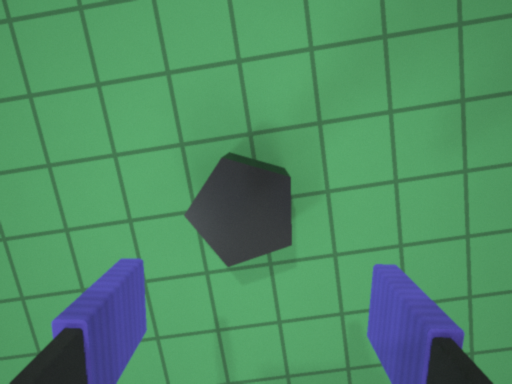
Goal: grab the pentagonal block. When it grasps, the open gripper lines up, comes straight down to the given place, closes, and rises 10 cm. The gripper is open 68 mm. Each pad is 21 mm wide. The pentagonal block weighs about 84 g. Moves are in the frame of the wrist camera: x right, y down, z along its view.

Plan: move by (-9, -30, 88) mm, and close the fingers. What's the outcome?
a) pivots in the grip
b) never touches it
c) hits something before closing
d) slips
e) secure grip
e

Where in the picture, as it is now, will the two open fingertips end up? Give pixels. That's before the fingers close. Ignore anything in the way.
(182, 195) and (300, 197)
